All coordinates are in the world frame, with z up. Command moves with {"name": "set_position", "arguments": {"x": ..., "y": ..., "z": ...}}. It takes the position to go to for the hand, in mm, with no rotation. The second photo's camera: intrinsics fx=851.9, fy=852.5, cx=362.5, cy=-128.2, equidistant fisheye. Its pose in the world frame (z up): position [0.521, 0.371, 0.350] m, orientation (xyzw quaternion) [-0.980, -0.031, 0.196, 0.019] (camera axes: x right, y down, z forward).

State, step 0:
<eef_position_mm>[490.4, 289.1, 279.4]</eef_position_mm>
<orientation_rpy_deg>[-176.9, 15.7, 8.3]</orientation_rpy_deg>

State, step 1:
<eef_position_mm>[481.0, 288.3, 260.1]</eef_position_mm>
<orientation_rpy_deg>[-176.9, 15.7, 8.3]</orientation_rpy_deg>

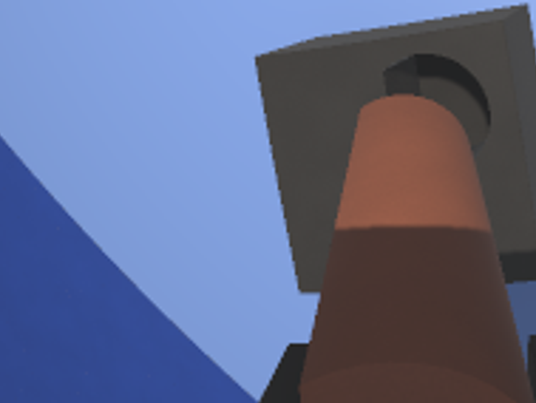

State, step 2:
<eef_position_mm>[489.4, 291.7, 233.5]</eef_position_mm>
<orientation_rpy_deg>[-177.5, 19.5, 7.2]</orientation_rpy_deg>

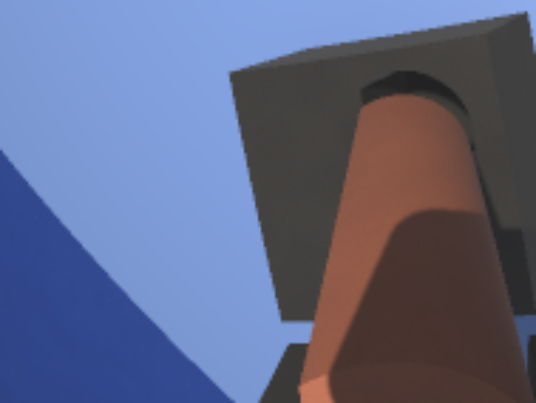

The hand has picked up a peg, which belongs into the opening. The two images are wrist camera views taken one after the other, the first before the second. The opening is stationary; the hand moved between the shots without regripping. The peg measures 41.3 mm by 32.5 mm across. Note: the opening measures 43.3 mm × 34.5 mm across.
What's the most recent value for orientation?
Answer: [-177.5, 19.5, 7.2]
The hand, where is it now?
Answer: [489.4, 291.7, 233.5]
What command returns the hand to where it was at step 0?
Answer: {"name": "set_position", "arguments": {"x": 490.4, "y": 289.1, "z": 279.4}}
